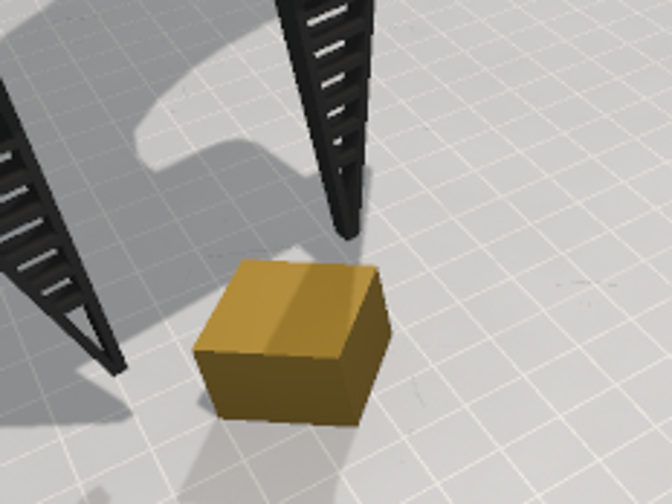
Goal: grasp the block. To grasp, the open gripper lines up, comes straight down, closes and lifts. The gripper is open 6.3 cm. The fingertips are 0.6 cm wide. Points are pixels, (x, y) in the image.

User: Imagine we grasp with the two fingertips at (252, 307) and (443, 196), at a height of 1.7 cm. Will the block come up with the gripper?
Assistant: No.
